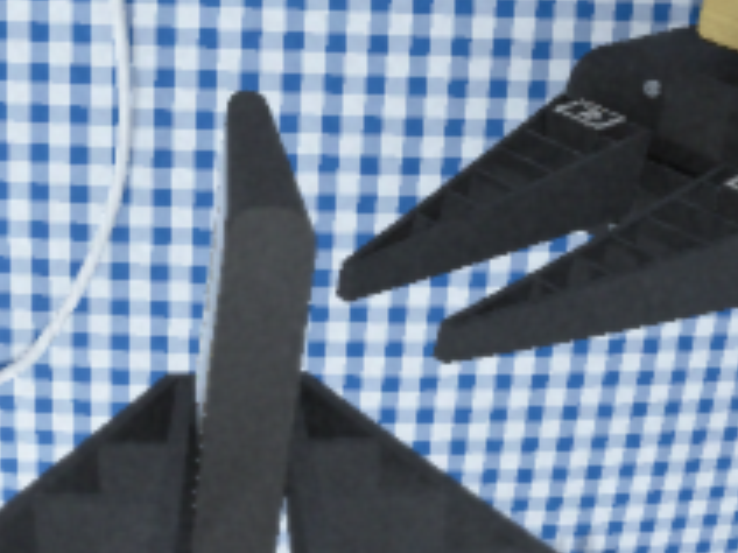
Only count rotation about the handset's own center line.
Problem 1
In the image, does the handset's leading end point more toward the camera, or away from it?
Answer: Away
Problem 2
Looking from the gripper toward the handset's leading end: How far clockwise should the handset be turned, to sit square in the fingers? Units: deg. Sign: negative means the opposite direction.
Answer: -8
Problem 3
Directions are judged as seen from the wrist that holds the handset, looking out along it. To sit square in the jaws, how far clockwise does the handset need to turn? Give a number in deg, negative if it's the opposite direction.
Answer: -8
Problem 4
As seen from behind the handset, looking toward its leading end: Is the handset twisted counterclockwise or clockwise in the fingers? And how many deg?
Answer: 8° clockwise
